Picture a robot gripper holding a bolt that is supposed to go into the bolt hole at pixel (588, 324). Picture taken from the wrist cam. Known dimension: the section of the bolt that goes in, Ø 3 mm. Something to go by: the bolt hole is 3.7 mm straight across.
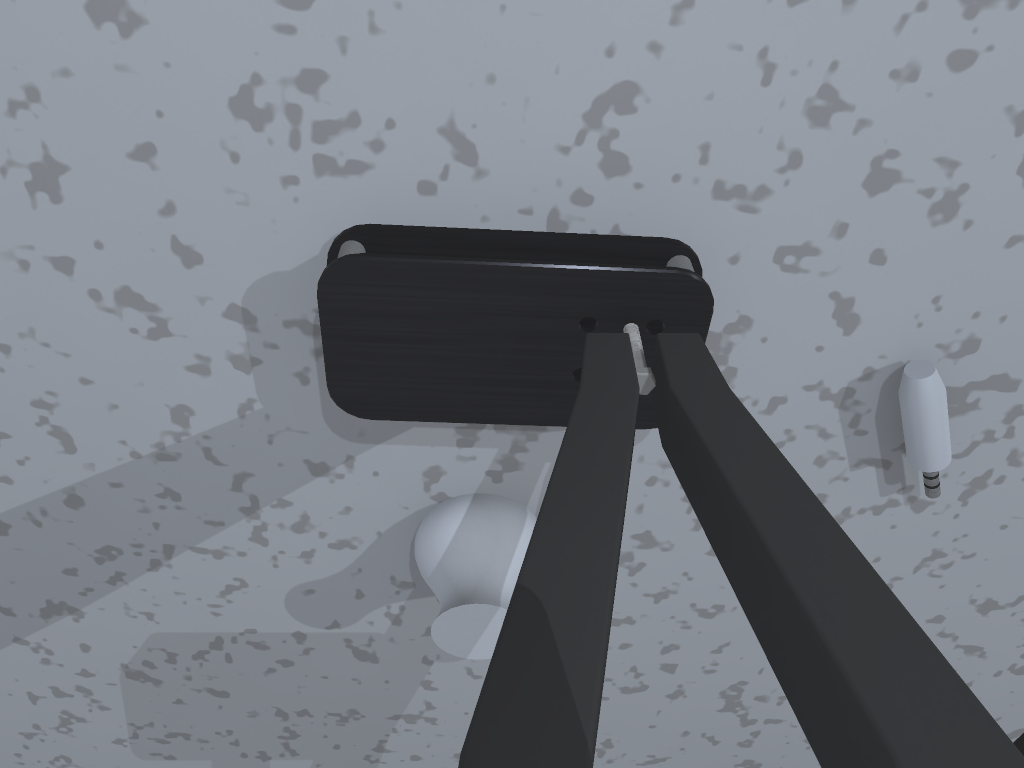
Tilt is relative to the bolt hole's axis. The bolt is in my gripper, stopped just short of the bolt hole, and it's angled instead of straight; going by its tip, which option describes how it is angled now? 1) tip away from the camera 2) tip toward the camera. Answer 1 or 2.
1

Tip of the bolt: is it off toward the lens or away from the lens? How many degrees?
Away from the lens, 4°

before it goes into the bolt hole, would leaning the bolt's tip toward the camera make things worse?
no

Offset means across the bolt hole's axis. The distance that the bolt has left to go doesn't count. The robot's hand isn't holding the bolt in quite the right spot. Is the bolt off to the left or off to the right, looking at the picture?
It's off to the right.

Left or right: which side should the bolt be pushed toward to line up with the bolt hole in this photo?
left

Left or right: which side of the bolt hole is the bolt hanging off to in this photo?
right
